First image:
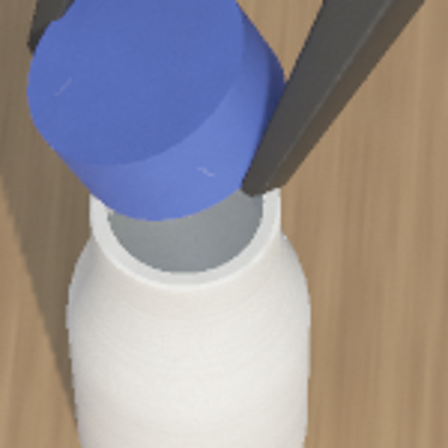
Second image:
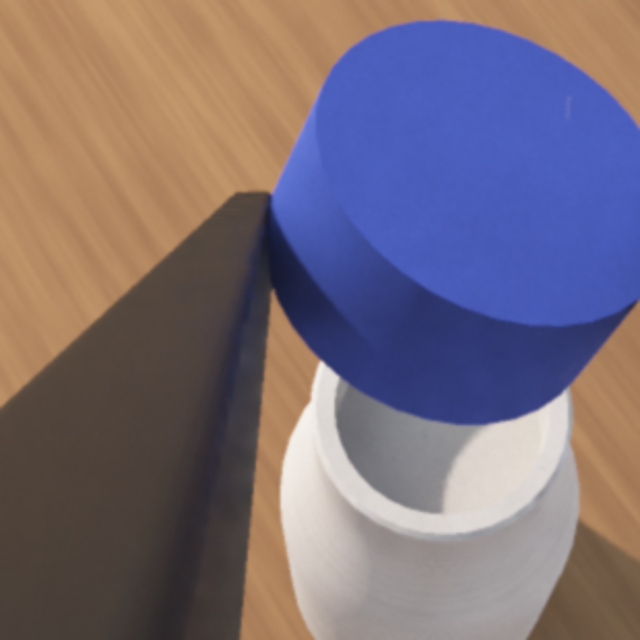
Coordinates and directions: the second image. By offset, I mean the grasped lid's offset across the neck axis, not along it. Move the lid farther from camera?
No
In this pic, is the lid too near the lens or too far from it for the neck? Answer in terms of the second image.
Too far
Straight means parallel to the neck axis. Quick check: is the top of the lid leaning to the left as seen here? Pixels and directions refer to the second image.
No.
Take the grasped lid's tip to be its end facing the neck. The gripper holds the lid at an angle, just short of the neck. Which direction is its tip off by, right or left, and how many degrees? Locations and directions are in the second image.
Left, 17 degrees
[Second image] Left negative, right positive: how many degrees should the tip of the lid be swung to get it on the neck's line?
17°
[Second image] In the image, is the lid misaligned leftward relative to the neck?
Yes
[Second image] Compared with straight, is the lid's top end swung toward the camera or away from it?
The top end is swung away from the camera.
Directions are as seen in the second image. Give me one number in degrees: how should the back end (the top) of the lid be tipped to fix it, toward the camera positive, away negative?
+15°
